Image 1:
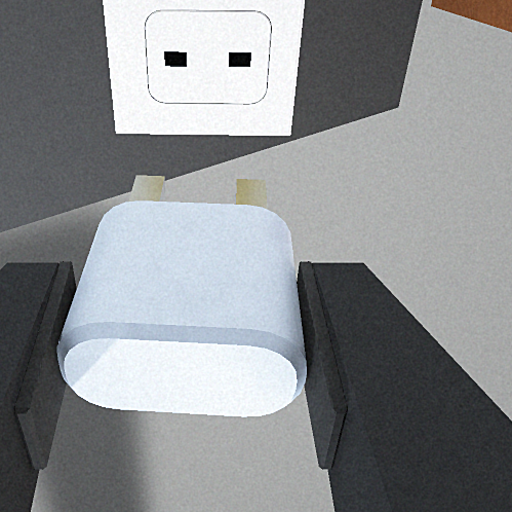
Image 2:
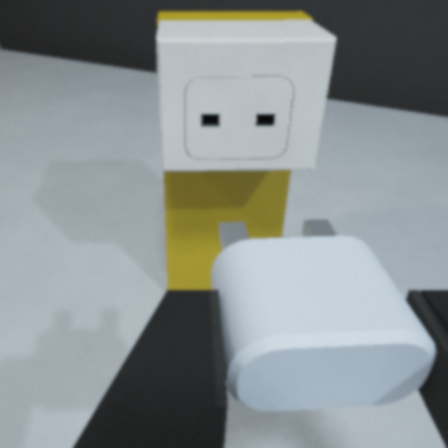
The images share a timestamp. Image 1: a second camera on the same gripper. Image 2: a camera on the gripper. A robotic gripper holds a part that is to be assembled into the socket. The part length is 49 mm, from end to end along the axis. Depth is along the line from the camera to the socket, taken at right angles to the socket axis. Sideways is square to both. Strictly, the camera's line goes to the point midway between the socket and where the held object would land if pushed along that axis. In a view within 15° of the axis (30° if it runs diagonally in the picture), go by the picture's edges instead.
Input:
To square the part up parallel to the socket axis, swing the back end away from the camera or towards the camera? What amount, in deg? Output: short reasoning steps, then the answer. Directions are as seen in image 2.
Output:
If it were straight, the part would be seen about 34° from end-on
It's seen about 35° from end-on
Its back end leans 35 - 34 = 1° away from the camera, so its leading end points towards the camera
So: towards, 1°

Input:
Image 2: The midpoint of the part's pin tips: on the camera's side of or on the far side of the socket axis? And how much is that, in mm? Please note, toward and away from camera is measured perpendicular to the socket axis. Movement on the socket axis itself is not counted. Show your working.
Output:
Image 2: leading end at [272, 226], socket at [237, 120]
Image 1: leading end at [200, 183], socket at [207, 59]
Let g be the gap along the axis, d the offset away from image 2's camera, and s the offset to the right in image 2
s ≈ -0.1 mm
In image 2 it looks 28.6 mm out along the axis: 0.36 g + 0.93 d = 28.6
In image 1 it looks 27.0 mm out along the axis: 0.37 g - 0.86 d + 0.35 s = 27.0
Solving: g = 76.1 mm, d = 1.3 mm
So: far side, 1.3 mm

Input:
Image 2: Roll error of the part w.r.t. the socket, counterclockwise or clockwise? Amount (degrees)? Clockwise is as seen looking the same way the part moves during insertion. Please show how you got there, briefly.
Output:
Across its leading end, its midline runs from [219, 228] to [325, 224]
Matched to the socket, that would run from [219, 228] to [325, 224]
So it's rolled about 0°
So: 0°
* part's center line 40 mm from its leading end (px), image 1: [184, 328]
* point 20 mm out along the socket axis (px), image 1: [206, 84]
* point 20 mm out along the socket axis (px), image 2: [244, 139]
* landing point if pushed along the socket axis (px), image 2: [239, 124]
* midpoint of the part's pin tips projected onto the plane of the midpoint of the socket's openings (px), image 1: [206, 55]
